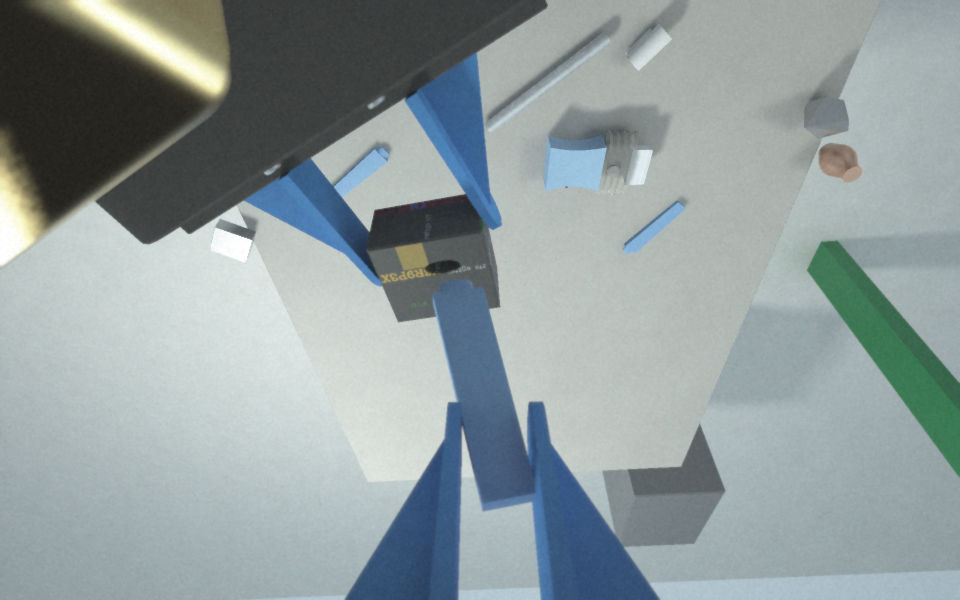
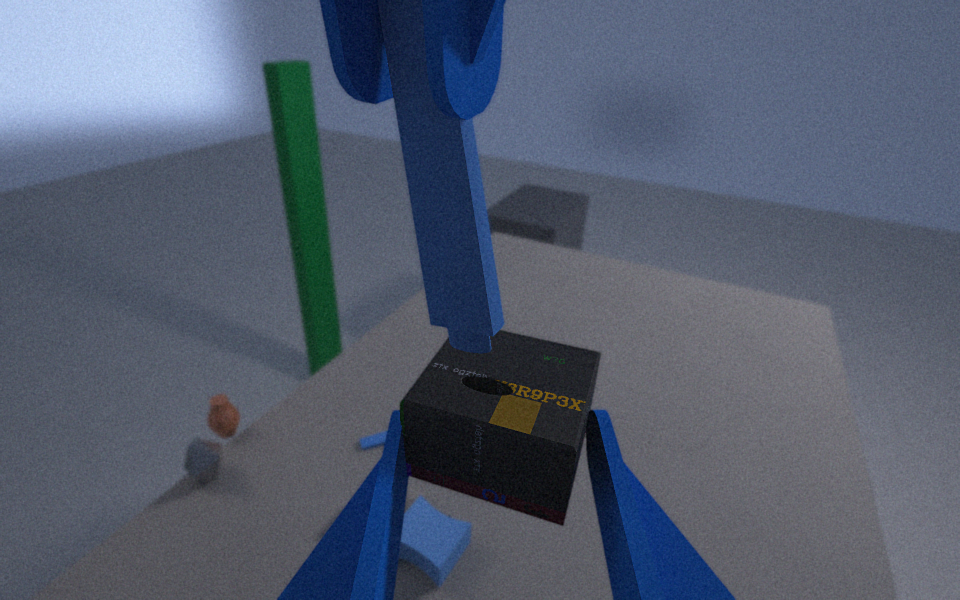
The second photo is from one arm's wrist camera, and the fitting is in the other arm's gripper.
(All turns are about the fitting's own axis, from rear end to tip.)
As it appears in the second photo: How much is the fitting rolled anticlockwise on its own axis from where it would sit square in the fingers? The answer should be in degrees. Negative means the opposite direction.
0
